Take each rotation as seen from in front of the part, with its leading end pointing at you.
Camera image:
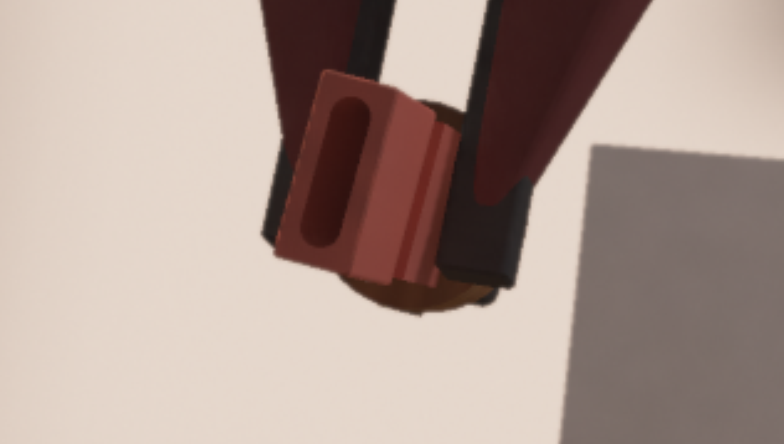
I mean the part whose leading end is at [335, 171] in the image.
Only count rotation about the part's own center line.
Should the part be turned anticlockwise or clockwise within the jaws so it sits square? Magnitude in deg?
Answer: anticlockwise, 5°
